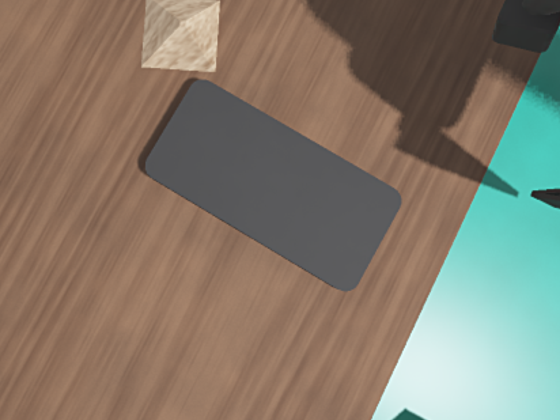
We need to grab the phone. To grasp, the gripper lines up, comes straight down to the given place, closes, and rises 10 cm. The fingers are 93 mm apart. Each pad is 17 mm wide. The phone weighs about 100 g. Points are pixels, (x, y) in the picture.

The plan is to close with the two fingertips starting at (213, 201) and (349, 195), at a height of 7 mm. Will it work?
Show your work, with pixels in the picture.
Way in: a finger hits the phone at (207, 188).
Answer: No.
